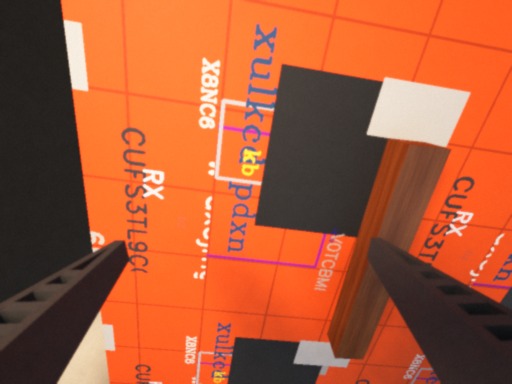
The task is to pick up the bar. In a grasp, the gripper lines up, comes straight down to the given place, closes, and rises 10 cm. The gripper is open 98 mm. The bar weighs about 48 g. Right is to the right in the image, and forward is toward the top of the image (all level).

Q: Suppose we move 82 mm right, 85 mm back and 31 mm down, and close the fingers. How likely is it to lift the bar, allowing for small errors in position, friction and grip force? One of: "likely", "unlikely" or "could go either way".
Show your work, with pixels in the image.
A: Open fingertips: (300, 326) and (444, 323)
Their height above the table: 30 mm
Way in: clear.
Between the pads: nothing. They close 10 mm short of it.
Answer: unlikely
